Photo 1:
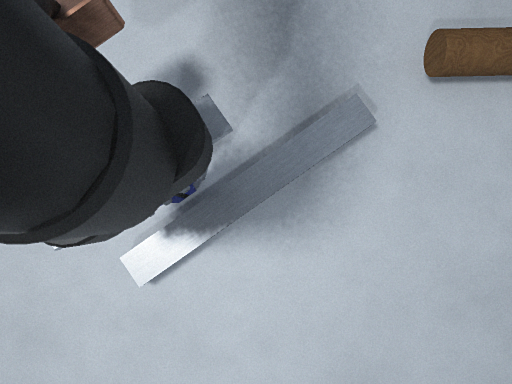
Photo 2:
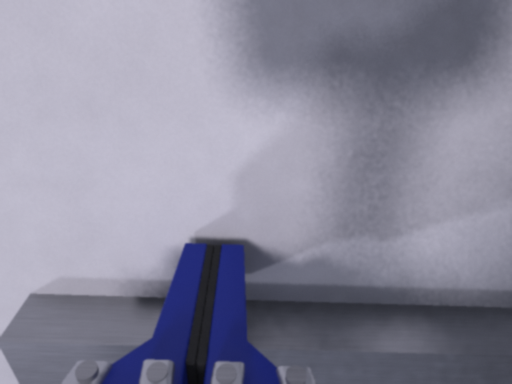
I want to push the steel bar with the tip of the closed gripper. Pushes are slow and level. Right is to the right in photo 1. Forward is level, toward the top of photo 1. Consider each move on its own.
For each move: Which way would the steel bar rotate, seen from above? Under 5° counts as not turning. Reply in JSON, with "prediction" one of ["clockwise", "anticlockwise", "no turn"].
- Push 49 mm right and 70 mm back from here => {"prediction": "anticlockwise"}
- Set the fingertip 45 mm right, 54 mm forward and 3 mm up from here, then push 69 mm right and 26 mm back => {"prediction": "clockwise"}
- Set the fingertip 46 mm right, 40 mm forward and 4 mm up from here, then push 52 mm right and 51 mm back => {"prediction": "clockwise"}
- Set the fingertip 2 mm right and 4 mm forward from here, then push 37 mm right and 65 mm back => {"prediction": "anticlockwise"}
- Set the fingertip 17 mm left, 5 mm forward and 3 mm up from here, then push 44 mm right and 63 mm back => {"prediction": "anticlockwise"}
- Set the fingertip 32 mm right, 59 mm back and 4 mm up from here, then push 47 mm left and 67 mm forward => {"prediction": "clockwise"}
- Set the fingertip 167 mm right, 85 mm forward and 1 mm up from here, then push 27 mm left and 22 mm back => {"prediction": "no turn"}
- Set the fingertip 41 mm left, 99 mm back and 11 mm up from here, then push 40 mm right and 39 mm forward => {"prediction": "no turn"}
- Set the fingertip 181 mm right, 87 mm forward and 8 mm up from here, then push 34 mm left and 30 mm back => {"prediction": "no turn"}
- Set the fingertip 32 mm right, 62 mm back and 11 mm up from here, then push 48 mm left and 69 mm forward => {"prediction": "clockwise"}
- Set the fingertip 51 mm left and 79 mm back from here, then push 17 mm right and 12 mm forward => {"prediction": "no turn"}
